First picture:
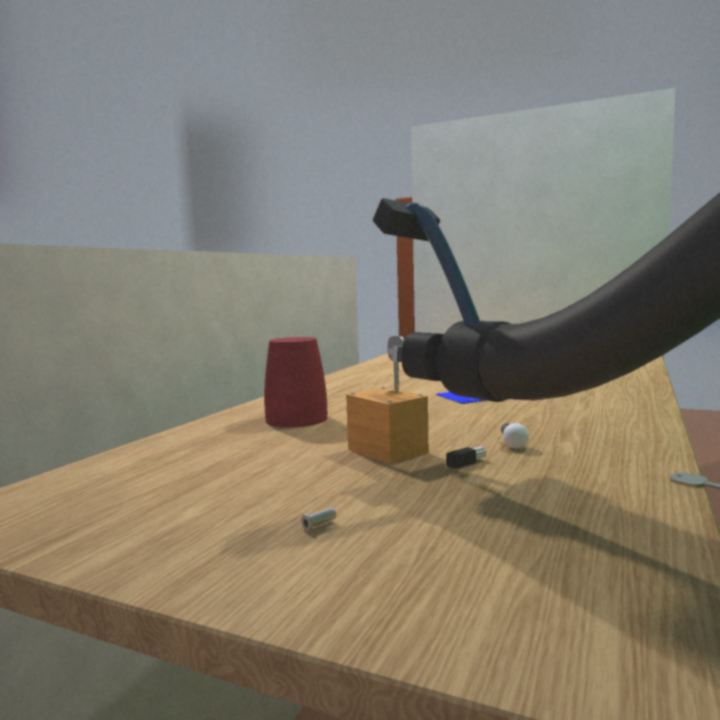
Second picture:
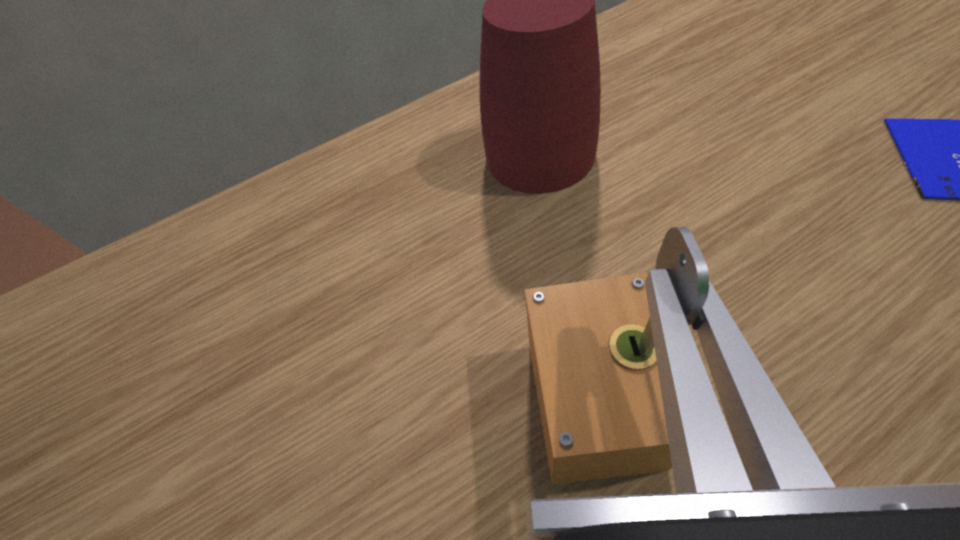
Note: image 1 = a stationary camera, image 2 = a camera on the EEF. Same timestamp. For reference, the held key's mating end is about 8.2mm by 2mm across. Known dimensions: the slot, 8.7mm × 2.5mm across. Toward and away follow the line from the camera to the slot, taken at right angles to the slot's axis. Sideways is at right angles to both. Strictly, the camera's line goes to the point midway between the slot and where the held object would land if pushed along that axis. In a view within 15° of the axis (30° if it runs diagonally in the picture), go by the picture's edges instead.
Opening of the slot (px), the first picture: (393, 391)
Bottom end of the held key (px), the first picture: (397, 391)
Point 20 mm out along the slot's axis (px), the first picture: (393, 373)
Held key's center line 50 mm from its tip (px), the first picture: (396, 345)
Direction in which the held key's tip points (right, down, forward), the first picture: [0.03, 1.00, 0.03]
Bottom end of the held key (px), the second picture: (643, 351)
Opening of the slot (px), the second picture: (634, 345)
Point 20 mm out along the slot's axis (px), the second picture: (643, 322)
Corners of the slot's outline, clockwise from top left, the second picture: (628, 336), (634, 335), (641, 355), (634, 356)
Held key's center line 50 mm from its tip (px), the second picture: (682, 270)
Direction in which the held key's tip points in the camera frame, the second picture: [0.06, 0.63, 0.77]
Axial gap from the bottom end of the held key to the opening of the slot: 0 mm
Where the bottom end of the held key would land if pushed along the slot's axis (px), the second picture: (643, 352)
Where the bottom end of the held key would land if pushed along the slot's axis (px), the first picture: (397, 392)
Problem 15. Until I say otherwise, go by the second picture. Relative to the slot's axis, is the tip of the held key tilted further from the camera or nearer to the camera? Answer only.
Nearer
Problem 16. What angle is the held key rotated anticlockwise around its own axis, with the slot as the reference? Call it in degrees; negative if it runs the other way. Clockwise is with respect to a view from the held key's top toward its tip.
-3
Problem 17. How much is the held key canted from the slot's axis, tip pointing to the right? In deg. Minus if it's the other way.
-1
